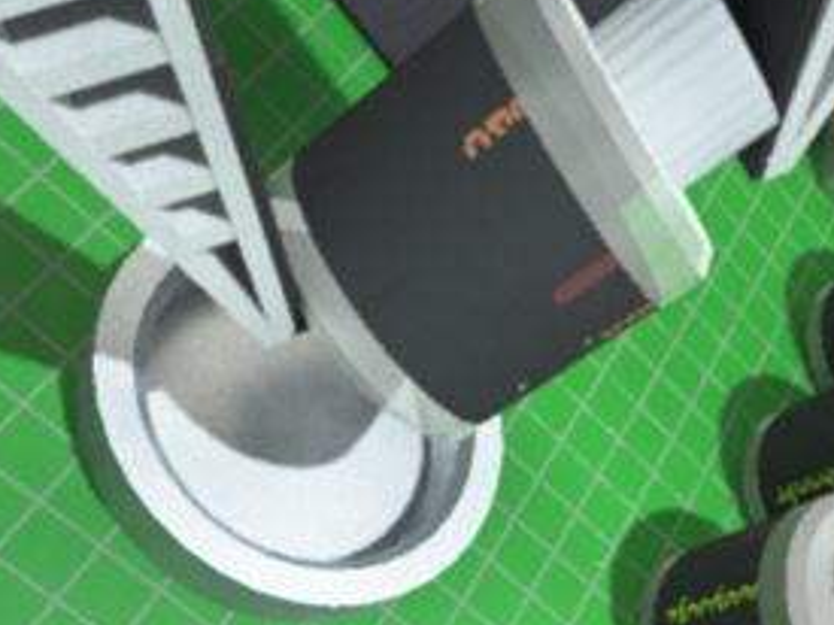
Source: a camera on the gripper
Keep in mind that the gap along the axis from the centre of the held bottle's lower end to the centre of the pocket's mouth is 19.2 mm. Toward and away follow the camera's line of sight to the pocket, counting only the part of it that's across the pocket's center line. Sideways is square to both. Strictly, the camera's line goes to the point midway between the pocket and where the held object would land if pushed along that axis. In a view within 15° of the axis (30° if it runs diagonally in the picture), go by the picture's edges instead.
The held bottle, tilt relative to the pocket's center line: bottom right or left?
left

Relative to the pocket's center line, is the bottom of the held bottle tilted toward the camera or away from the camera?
toward
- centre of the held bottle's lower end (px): (365, 317)
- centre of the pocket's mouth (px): (319, 397)
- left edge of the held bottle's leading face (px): (276, 197)
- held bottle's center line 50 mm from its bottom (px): (733, 40)
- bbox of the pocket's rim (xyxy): [149, 242, 462, 556]
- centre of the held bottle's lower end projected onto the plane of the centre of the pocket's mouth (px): (309, 380)
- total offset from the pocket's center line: 2.7 mm
